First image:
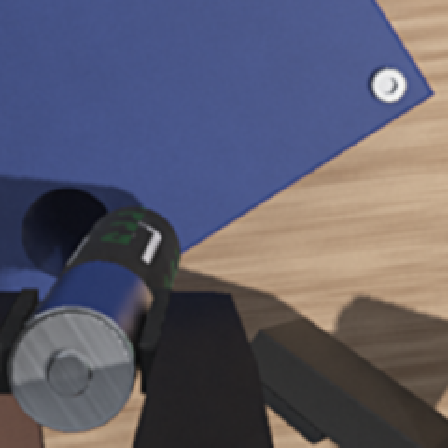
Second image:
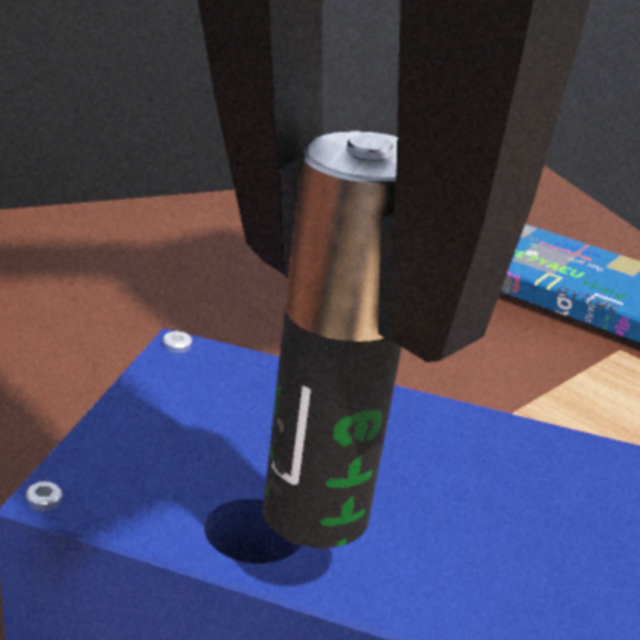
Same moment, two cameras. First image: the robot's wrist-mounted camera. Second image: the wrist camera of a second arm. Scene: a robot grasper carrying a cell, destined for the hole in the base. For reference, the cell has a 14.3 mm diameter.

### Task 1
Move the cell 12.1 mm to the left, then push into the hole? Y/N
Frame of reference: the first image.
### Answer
Yes. It's already straight, so go ahead.
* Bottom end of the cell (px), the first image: (133, 252)
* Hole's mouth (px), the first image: (67, 233)
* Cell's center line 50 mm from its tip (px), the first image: (70, 371)
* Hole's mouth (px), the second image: (253, 530)
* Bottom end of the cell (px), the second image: (315, 515)
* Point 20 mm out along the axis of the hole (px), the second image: (265, 419)
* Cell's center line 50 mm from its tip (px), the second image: (368, 153)
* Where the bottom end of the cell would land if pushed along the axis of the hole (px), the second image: (306, 577)
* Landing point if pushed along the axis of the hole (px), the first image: (143, 233)
